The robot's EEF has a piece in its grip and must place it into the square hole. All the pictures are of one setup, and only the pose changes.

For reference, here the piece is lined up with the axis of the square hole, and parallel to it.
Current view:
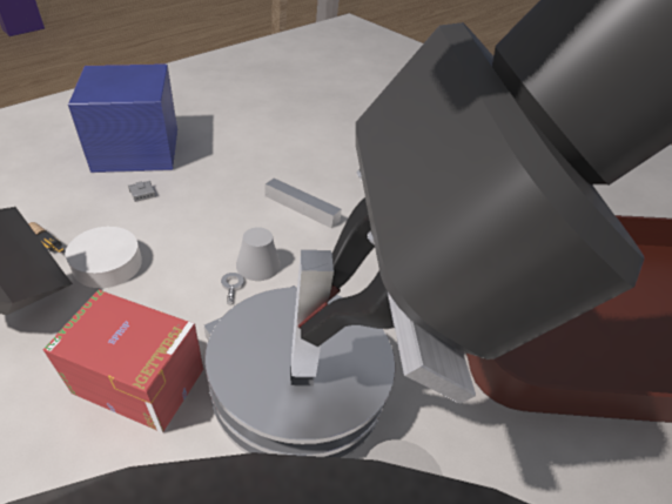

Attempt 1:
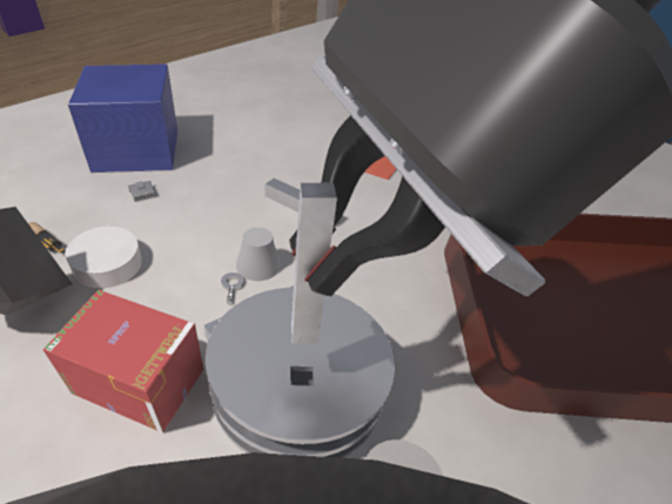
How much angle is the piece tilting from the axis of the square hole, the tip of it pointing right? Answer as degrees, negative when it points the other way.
1
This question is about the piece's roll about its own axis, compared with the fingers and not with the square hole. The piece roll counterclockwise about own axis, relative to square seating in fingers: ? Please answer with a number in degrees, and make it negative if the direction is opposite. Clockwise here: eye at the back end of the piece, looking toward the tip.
-17
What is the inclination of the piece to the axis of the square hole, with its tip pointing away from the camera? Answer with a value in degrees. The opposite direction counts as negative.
-8
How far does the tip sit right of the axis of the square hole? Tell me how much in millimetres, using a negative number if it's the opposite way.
-1.3
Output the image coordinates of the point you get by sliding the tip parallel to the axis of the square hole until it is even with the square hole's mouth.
(300, 372)

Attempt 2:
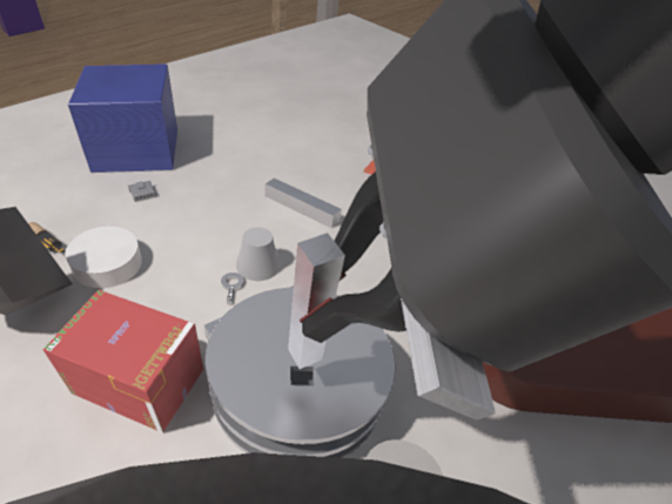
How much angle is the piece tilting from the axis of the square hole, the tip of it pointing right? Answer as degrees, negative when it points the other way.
-1
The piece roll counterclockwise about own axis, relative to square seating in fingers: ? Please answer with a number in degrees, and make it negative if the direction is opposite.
26
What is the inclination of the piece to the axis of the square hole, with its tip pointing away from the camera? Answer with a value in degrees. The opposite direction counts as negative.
6
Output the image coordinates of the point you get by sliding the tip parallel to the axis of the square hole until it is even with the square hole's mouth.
(301, 380)

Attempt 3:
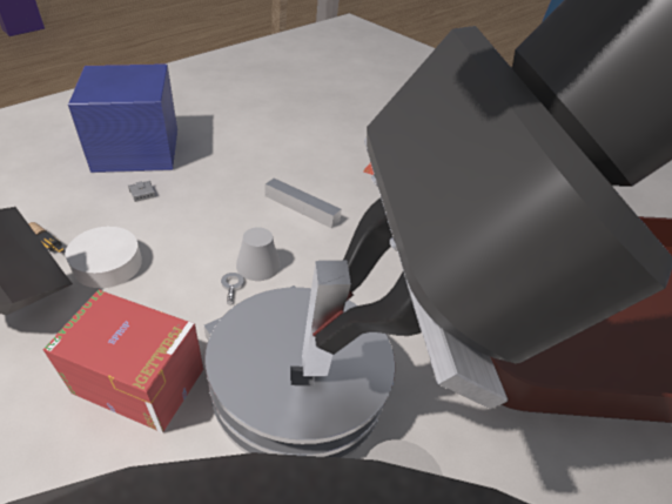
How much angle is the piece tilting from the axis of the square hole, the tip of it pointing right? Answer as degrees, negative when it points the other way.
-1
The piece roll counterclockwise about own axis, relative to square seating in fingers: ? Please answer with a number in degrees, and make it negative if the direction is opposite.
0
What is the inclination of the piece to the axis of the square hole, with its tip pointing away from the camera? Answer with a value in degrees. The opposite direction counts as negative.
6
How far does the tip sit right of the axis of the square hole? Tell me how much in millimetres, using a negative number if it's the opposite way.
5.4
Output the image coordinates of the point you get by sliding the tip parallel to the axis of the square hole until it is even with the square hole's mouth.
(313, 374)

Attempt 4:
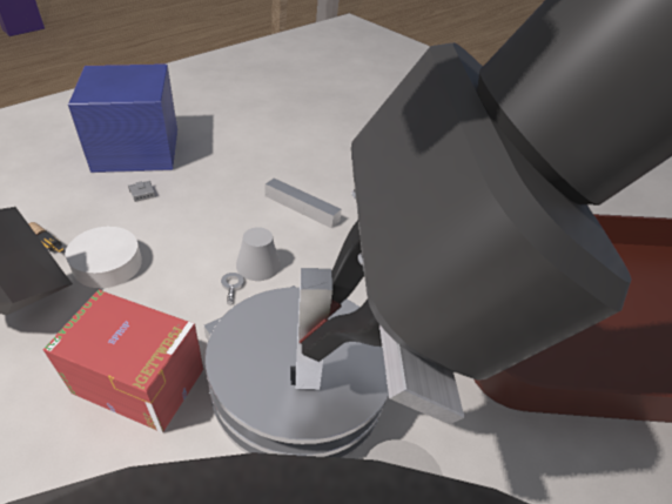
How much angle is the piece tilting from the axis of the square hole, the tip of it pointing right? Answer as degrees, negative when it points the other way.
2
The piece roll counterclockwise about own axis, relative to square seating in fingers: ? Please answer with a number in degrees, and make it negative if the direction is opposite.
0
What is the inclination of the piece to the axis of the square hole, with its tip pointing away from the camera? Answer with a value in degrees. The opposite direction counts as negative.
0
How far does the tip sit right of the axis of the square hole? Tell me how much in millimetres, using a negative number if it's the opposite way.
2.9
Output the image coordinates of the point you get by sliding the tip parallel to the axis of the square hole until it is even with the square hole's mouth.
(307, 381)

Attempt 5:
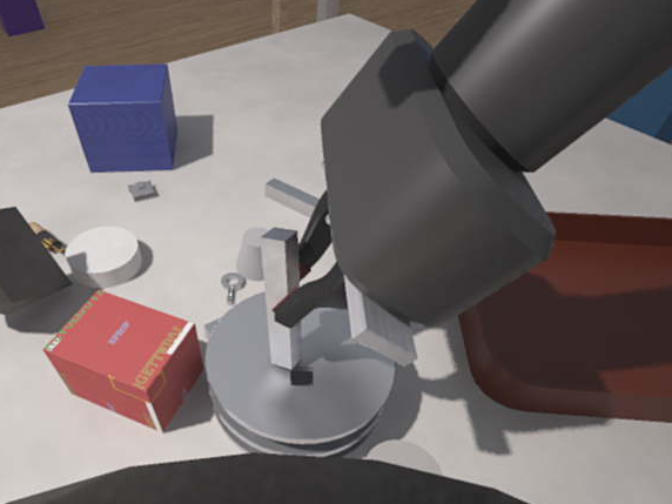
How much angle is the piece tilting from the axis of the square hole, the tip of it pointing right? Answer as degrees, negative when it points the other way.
6
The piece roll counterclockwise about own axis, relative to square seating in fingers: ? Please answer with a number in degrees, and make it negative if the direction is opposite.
-28
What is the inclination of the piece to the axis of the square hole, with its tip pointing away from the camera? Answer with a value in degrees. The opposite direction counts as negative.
-14
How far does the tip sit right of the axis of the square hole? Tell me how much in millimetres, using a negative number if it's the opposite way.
-8.5
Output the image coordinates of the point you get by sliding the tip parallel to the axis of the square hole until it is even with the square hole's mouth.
(286, 362)

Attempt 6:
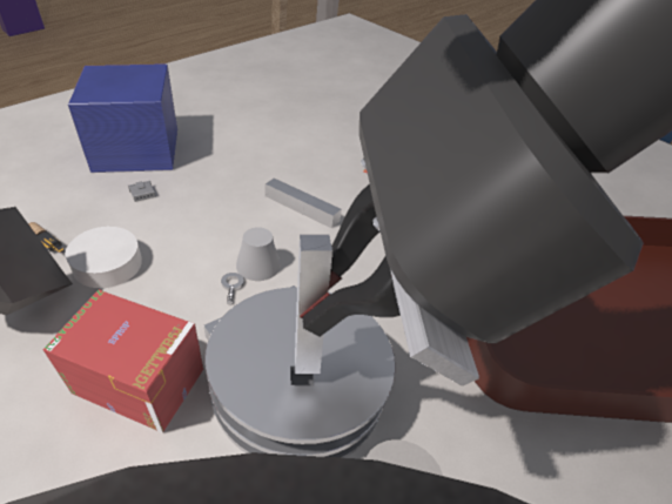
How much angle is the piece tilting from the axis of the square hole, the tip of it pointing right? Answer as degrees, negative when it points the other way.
3
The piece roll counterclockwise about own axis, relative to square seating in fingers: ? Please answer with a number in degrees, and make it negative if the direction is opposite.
0
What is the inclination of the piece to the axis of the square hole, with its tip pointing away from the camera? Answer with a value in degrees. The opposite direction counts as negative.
-7
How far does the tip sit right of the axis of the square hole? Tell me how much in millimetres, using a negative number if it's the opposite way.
1.7
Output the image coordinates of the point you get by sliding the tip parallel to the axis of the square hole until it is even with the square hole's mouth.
(305, 376)

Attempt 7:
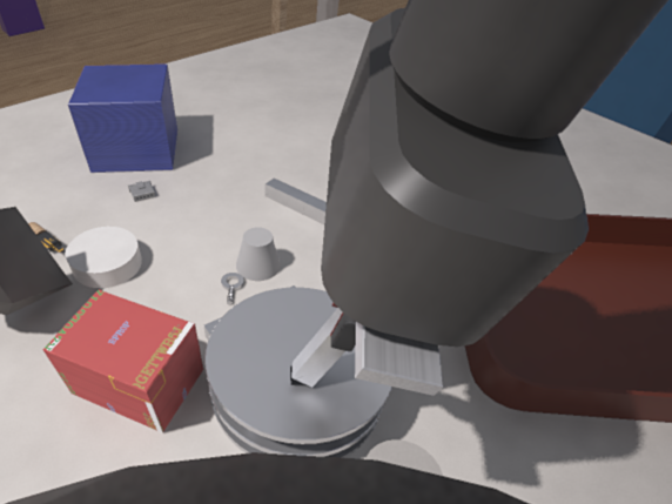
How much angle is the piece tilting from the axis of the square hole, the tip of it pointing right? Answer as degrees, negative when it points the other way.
-27
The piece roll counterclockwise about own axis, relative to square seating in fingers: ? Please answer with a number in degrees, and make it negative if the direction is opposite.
-5
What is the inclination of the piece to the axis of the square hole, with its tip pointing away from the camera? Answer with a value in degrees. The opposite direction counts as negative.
-13
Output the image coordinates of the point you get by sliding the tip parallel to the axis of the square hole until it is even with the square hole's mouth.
(301, 378)
